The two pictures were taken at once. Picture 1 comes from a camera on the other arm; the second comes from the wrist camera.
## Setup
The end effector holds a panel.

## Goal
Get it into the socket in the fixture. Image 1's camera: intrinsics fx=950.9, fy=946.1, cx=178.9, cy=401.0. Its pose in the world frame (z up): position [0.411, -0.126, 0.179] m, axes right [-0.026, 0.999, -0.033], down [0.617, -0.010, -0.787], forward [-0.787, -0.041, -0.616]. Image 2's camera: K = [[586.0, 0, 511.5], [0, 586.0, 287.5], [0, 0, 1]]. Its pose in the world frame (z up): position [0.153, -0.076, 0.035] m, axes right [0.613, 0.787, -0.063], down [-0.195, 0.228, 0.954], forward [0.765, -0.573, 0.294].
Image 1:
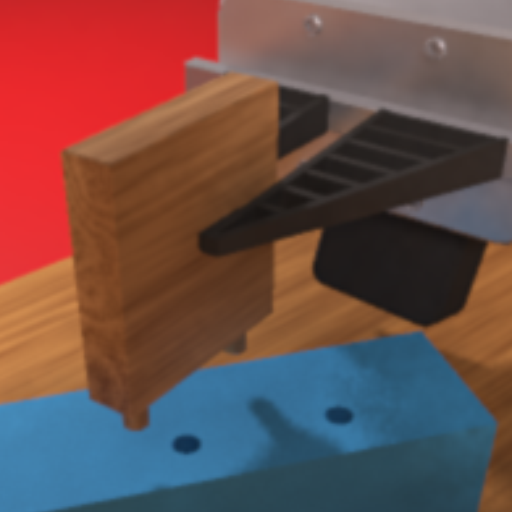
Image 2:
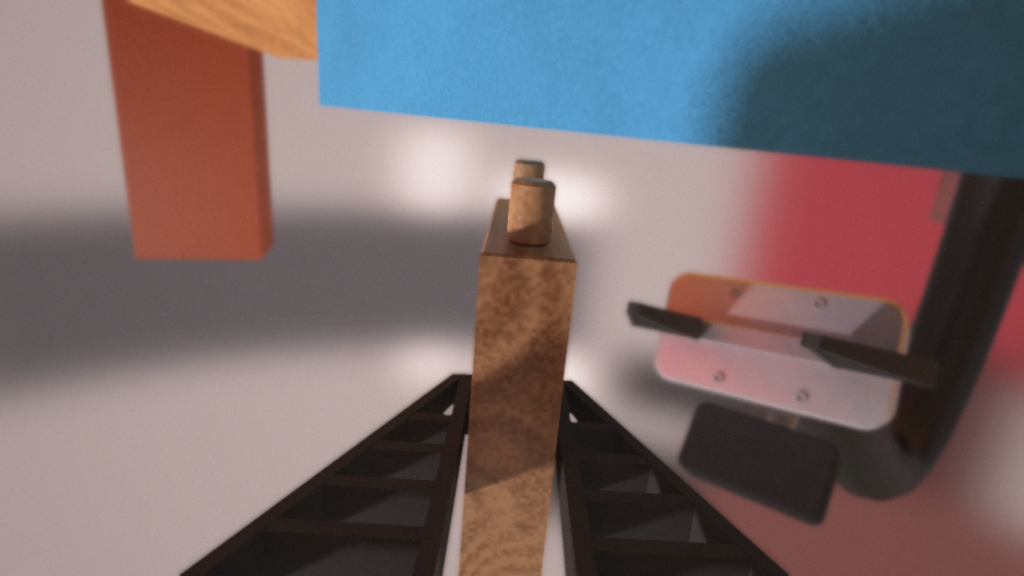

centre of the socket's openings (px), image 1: (263, 429)
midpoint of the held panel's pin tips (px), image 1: (187, 385)
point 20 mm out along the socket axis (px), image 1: (265, 360)
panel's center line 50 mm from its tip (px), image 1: (180, 187)
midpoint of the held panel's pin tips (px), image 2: (531, 168)
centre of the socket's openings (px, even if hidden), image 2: (658, 131)
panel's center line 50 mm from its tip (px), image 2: (507, 437)
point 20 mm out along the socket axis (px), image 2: (641, 257)
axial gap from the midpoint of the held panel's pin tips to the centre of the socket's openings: 7.1 mm
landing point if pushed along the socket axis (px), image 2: (534, 123)
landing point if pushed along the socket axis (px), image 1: (188, 408)

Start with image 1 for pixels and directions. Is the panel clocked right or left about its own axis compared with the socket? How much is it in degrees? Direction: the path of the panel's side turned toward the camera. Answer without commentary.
right, 37°

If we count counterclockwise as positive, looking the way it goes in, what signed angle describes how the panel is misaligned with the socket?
37°

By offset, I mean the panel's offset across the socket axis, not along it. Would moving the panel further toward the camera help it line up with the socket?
Yes

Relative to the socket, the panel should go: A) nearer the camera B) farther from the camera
A

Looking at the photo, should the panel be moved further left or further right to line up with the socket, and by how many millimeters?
Further right, 17.7 mm

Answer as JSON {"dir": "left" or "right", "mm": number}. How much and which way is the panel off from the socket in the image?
{"dir": "left", "mm": 17.7}

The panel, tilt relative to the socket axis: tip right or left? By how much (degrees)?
0°

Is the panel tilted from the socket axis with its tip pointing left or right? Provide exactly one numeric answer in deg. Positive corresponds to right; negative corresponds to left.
0

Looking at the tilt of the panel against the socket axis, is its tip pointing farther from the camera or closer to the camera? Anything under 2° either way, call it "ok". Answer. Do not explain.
ok
